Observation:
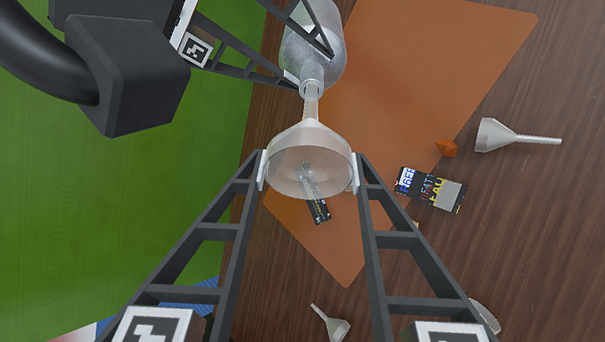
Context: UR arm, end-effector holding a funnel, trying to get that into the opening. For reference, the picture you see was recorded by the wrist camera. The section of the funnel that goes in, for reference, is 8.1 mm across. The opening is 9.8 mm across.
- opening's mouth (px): [311, 91]
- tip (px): [311, 85]
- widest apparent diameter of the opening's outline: 15 px
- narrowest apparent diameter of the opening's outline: 14 px
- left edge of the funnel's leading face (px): [306, 85]
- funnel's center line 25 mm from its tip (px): [310, 112]
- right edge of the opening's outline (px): [318, 91]
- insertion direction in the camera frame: [0.04, -0.75, 0.66]
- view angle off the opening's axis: 31°
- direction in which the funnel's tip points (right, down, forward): [0.05, -0.79, 0.61]
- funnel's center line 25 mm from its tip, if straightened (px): [310, 110]
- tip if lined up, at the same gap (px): [311, 98]
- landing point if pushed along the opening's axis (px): [312, 77]

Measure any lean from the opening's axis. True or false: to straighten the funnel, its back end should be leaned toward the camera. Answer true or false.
true

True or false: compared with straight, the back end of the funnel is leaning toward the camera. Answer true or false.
false

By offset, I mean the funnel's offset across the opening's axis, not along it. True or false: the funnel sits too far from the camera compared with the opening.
False

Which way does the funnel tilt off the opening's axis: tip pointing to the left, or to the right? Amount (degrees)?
0°
